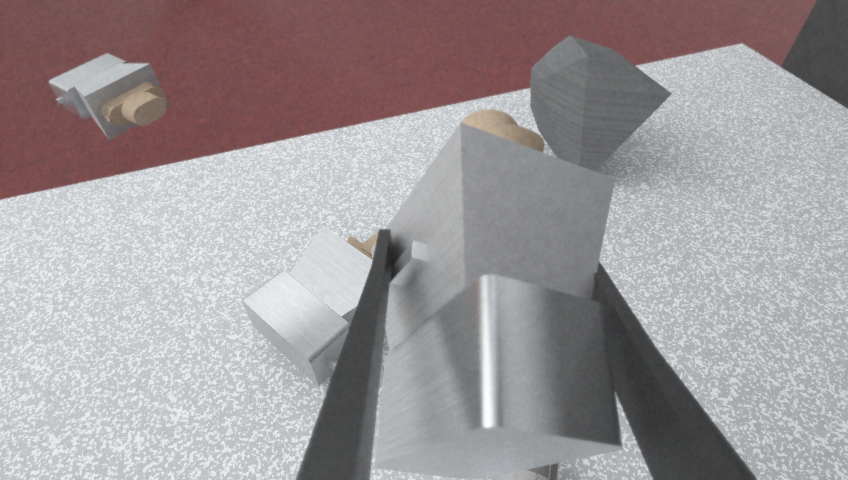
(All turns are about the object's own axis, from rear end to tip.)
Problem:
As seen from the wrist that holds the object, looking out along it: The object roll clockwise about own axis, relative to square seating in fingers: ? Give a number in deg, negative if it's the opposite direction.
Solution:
+24

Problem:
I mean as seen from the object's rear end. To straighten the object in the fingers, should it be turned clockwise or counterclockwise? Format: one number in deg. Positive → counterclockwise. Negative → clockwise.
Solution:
+24

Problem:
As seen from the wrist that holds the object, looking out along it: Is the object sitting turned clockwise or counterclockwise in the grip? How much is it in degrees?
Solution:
24° clockwise

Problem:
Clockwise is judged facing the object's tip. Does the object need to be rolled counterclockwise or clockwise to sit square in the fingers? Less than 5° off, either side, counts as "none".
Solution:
clockwise

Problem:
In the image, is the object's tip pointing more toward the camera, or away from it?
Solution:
away
